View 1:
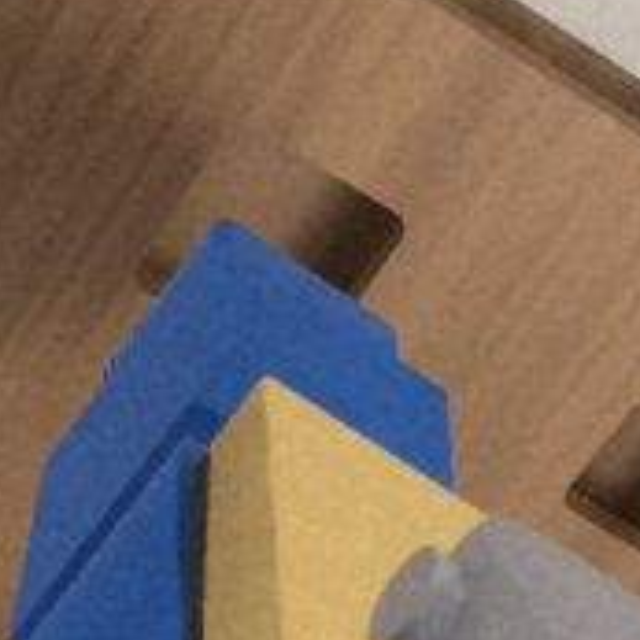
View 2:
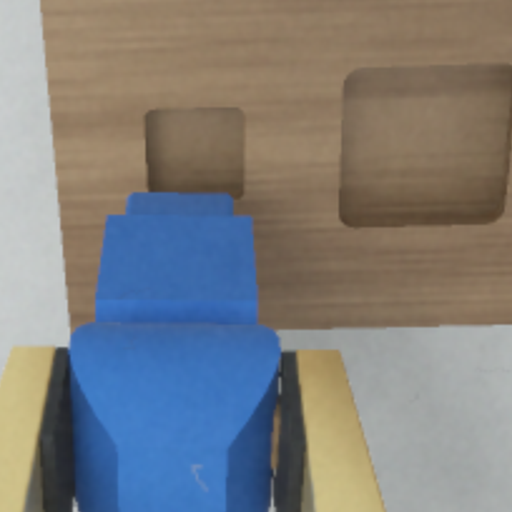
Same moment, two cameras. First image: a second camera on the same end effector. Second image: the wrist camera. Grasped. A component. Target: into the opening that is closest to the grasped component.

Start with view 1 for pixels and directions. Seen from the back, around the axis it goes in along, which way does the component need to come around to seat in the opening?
Counterclockwise

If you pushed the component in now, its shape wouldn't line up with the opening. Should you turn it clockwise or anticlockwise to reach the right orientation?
Turn it anticlockwise.

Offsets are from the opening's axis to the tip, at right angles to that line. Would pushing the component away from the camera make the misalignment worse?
No

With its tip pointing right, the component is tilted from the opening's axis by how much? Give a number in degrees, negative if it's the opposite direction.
1
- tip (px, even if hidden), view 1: (249, 353)
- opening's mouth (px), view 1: (269, 252)
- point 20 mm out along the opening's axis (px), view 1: (266, 352)
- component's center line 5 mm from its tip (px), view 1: (247, 381)
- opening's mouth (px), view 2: (195, 155)
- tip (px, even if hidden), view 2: (179, 238)
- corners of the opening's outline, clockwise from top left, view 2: (143, 109), (244, 106), (244, 200), (148, 202)
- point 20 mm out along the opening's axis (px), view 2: (194, 200)
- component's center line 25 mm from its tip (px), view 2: (177, 314)
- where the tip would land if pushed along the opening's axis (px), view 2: (181, 171)
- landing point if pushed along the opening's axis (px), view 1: (254, 211)

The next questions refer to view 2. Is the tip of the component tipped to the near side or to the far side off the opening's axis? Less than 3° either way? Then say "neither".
neither

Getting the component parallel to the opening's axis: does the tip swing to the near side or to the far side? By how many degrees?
1° to the far side
